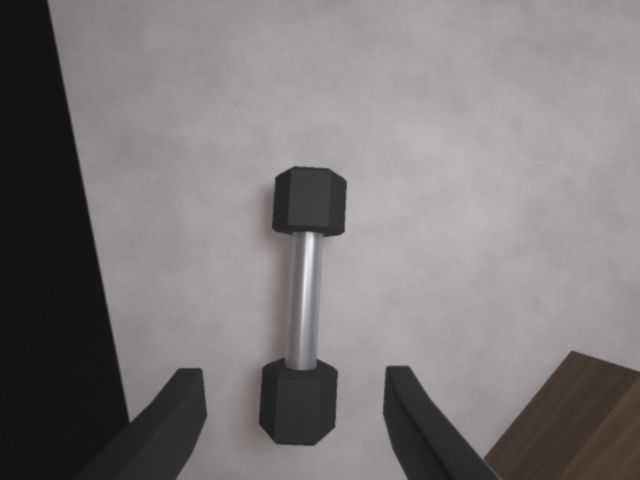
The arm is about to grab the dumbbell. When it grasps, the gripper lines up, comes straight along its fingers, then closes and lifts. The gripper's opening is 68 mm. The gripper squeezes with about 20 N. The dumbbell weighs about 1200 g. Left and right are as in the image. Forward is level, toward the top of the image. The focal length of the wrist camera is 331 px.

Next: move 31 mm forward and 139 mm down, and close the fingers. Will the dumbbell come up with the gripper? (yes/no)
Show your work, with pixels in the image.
Open fingertips: (262, 289) and (346, 288)
Their height above the table: 12 mm
Way in: clear.
The fingers overlap it by 30 mm from their tips.
Width at the pads: 24 mm
Once gripped, the pads press on it about 5° from head-on.
Weight: about 1200 g
Center of mass: (304, 298)
The pads can hold that.
Answer: yes

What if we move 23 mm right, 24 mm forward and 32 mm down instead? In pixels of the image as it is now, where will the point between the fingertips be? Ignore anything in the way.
(346, 316)

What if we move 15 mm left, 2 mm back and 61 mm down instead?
(274, 355)

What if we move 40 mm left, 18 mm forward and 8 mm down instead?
(198, 340)

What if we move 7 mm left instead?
(276, 392)
